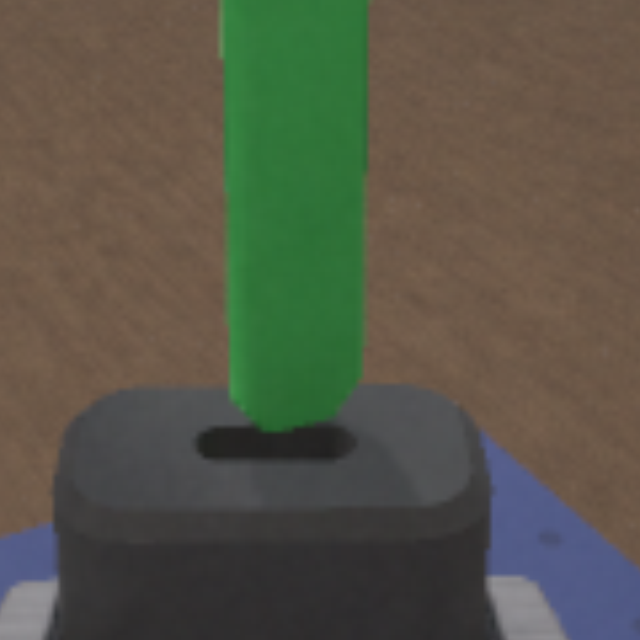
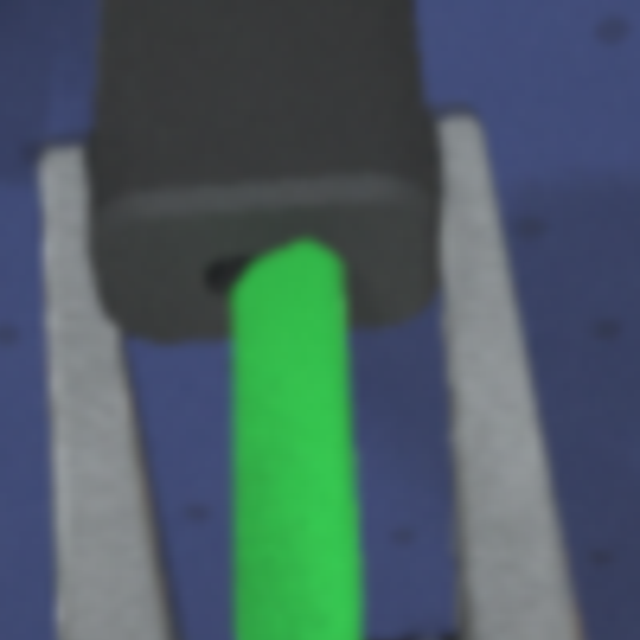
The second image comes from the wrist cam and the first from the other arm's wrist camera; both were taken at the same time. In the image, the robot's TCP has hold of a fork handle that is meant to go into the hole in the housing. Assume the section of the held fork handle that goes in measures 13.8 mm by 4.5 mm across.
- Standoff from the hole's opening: 0.8 mm
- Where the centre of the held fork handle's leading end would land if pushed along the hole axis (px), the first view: (297, 425)
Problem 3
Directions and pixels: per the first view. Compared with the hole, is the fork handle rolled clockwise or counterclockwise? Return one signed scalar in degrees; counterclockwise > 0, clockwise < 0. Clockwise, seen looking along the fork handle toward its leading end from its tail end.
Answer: 24
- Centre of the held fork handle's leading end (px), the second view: (285, 258)
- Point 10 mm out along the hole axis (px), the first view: (274, 352)
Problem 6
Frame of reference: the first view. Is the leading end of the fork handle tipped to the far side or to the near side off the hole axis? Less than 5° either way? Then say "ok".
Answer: ok
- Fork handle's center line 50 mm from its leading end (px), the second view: (298, 602)
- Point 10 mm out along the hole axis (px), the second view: (271, 335)
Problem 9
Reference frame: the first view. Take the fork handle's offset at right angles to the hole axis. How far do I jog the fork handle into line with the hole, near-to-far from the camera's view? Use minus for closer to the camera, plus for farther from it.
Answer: -3.1 mm
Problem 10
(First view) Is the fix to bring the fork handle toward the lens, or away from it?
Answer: Toward the lens, 3.1 mm.
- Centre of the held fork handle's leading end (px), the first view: (297, 418)
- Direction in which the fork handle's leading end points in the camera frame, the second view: [-0.06, -0.75, 0.66]
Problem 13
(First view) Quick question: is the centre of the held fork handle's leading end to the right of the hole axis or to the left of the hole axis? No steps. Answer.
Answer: Right
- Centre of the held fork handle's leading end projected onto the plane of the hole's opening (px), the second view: (285, 254)
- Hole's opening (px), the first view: (275, 443)
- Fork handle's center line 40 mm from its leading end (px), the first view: (296, 30)
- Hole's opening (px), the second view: (269, 274)
